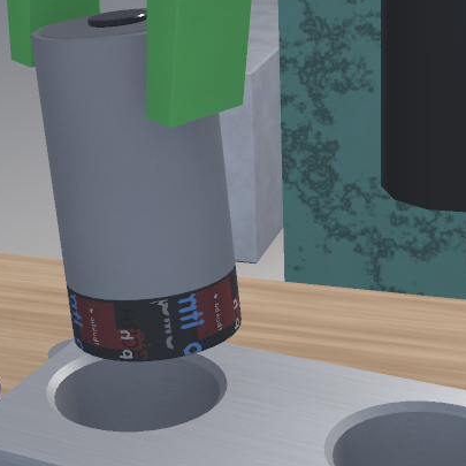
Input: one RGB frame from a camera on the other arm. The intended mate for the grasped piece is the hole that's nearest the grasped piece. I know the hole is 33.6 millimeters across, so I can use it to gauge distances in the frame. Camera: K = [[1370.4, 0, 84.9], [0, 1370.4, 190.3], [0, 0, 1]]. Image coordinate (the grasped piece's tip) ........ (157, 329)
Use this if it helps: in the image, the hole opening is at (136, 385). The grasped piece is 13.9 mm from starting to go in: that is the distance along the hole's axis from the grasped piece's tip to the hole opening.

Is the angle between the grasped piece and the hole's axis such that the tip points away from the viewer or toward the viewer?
toward
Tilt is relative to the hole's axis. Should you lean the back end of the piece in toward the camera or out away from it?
toward
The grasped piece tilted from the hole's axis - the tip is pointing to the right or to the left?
right
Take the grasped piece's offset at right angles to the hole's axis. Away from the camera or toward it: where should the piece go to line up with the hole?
Away from it
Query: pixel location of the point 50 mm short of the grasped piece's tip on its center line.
(126, 79)
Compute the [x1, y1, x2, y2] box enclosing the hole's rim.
[54, 348, 219, 427]
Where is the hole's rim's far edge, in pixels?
(134, 348)
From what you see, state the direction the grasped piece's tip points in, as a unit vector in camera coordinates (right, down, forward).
[0.13, 0.96, 0.26]
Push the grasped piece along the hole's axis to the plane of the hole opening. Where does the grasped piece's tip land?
(161, 392)
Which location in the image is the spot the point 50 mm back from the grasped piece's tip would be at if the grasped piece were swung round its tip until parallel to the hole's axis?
(143, 83)
